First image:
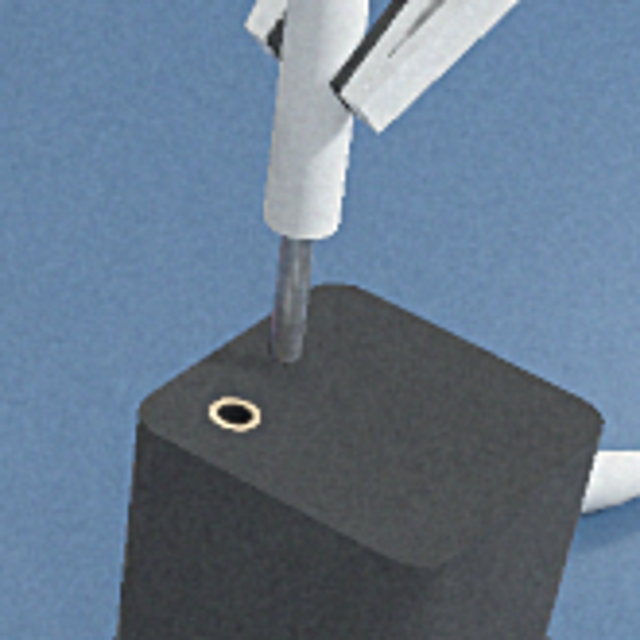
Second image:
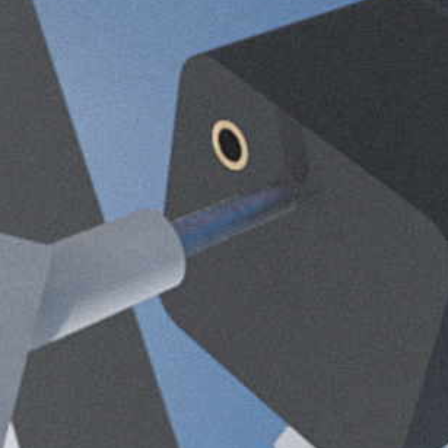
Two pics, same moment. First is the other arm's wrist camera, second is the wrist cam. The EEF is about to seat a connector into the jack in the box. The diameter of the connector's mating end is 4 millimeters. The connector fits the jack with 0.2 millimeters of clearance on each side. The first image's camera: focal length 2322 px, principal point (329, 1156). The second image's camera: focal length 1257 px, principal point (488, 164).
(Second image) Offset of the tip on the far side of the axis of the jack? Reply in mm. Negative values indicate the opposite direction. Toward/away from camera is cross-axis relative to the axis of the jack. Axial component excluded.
-9

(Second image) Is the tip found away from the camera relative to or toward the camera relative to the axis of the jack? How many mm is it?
toward, 9 mm

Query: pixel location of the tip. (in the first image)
(283, 356)

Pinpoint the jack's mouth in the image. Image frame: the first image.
(235, 414)

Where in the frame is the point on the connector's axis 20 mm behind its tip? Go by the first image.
(302, 202)

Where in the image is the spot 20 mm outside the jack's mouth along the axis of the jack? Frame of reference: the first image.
(255, 259)

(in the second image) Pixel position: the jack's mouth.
(230, 145)

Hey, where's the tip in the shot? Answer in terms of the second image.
(289, 193)

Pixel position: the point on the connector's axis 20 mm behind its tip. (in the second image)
(142, 254)

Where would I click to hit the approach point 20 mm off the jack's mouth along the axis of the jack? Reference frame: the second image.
(87, 202)

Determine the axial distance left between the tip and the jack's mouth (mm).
2 mm

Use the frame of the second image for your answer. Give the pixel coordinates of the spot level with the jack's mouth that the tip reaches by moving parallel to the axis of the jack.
(300, 187)

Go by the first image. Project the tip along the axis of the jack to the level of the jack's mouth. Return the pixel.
(281, 369)
